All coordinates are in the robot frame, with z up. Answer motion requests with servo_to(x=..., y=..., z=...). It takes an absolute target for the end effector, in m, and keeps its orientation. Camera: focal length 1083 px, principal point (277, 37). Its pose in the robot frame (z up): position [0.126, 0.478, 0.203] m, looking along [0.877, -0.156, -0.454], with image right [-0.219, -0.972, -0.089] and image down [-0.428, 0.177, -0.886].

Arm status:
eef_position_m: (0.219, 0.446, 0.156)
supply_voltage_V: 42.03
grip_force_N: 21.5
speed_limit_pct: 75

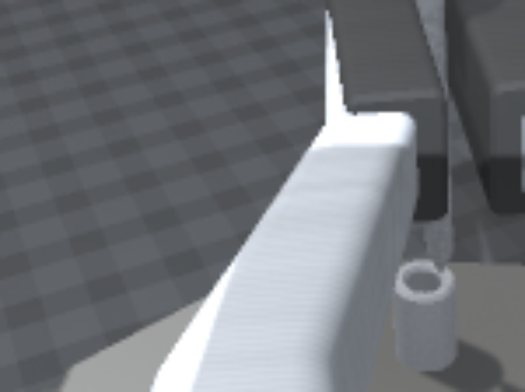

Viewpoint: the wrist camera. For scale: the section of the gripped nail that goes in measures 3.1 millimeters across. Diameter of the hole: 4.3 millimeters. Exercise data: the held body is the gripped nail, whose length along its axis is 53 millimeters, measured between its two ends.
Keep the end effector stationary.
servo_to(x=0.219, y=0.446, z=0.156)
